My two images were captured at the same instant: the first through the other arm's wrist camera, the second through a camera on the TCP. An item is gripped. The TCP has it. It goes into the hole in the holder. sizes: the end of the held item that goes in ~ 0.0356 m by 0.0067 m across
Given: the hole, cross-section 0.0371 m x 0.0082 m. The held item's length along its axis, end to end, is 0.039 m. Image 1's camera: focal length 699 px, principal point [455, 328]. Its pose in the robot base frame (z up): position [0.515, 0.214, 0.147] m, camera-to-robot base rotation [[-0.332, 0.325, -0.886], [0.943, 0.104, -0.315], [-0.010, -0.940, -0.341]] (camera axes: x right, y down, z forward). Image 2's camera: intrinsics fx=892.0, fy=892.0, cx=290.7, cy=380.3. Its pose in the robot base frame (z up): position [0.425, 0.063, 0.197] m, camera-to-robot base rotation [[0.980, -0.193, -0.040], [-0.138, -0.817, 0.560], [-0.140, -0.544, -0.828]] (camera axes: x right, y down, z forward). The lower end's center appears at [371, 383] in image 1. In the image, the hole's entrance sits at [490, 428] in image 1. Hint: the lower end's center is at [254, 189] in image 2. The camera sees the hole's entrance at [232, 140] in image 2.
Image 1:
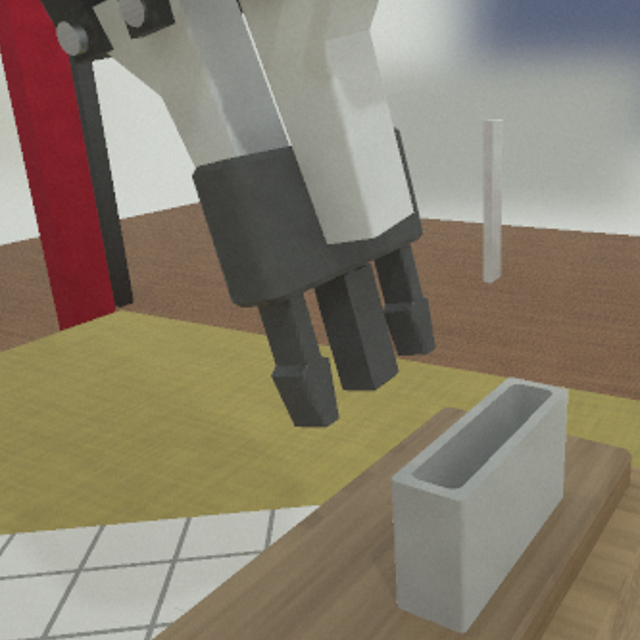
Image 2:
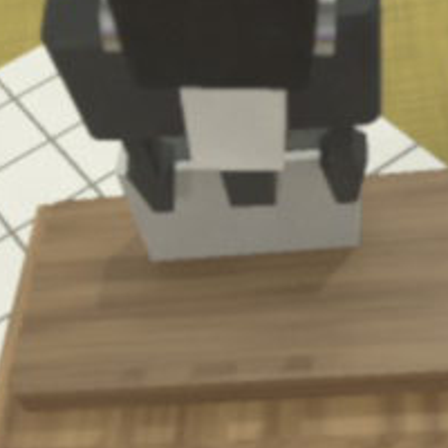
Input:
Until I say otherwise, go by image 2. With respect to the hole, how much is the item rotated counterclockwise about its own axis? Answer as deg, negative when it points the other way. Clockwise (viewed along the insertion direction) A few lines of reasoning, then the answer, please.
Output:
Across its lower end, its midline runs from [153, 195] to [357, 183]
Matched to the hole, that would run from [153, 195] to [357, 183]
So it's rolled about 0°
Answer: 0

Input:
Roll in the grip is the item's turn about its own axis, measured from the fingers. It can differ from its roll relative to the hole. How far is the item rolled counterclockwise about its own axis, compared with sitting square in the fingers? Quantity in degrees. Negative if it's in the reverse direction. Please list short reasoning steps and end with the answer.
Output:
Across its lower end, its midline runs from [153, 195] to [357, 183]
Square in the fingers, that would run from [153, 195] to [357, 183]
So it's rolled about 0°
Answer: 0

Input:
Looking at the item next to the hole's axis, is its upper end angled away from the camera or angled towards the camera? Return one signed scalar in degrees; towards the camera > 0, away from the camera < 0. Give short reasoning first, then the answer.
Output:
Lower end at [254, 189]
10 mm back along its center line: [244, 151]
If it were straight, that would be at [242, 140]
The difference has a component of 10.1 px towards the camera
At about 4.65 px/mm, that's 10.1 / 4.65 = 2.2 mm
Its upper end leans asin(2.2 / 10) = 13° that way, so its lower end points away from the camera
Answer: 13

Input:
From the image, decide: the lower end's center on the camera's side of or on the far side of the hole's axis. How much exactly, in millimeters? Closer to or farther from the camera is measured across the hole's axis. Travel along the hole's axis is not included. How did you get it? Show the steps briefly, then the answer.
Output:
Image 2: lower end at [254, 189], hole at [232, 140]
Image 1: lower end at [371, 383], hole at [490, 428]
Let g be the gap along the axis, d the offset away from image 2's camera, and s the offset to the right in image 2
s ≈ 1.5 mm
In image 2 it looks -7.9 mm out along the axis: 0.76 g + 0.65 d = -7.9
In image 1 it looks -19.7 mm across the axis (right is positive): 0.97 d - 0.23 s = -19.7
Solving: g = 6.7 mm, d = -20.0 mm
Answer: 20.0 mm to the camera's side

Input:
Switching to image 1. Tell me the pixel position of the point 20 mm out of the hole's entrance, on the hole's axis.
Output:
[491, 313]

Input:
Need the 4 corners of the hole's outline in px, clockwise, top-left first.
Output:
[407, 476], [514, 382], [555, 391], [457, 491]

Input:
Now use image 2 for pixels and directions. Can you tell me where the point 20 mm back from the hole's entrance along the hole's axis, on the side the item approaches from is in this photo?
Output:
[207, 42]

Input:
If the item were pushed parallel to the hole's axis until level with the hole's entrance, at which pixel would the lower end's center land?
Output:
[261, 218]

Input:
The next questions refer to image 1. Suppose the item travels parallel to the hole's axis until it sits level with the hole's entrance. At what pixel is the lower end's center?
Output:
[373, 418]

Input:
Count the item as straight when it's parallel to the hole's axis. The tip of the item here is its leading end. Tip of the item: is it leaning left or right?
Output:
Right.
